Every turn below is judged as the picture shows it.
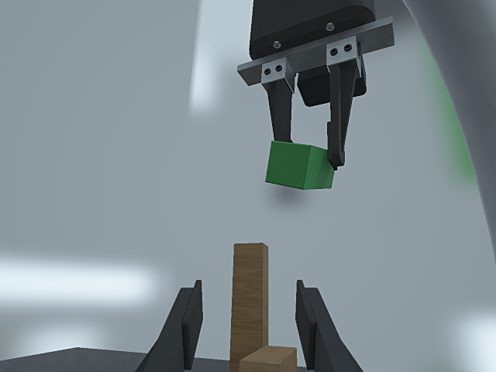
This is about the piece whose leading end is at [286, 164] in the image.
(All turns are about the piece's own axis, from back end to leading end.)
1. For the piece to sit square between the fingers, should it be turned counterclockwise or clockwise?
counterclockwise
